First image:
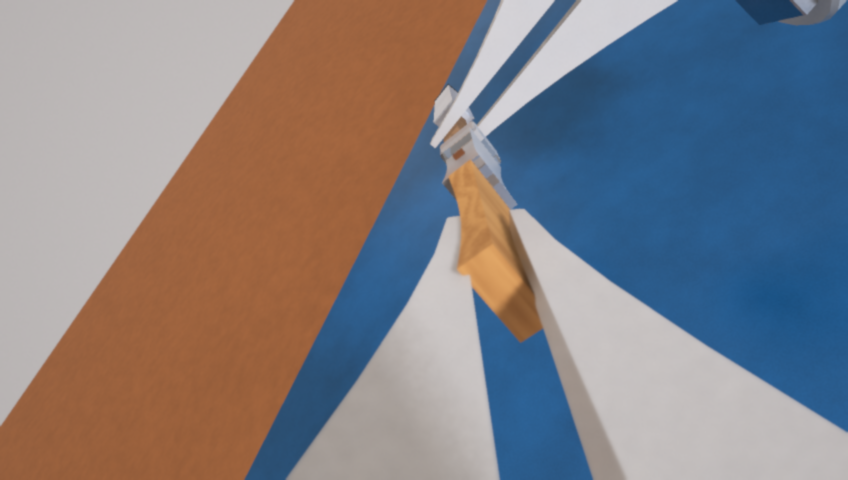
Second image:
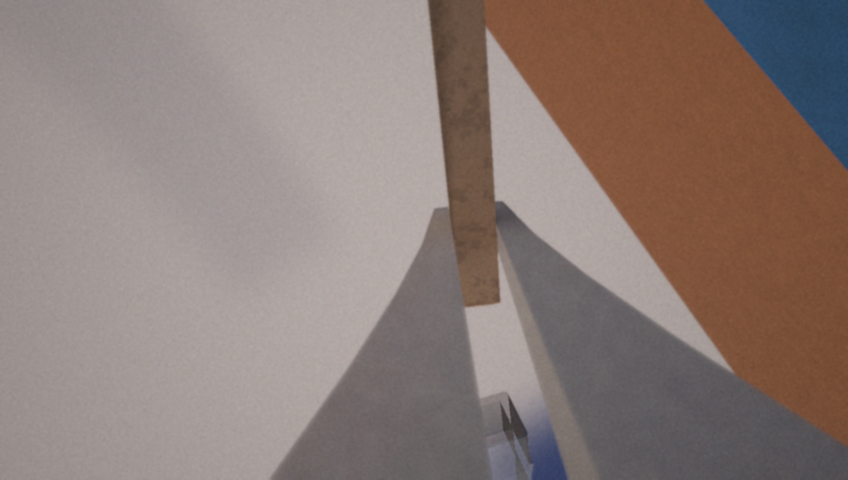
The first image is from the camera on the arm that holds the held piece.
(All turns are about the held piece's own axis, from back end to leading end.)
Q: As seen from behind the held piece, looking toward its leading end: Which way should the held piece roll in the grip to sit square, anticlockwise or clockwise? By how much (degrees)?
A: 31° clockwise

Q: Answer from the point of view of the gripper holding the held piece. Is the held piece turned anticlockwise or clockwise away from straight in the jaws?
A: anticlockwise
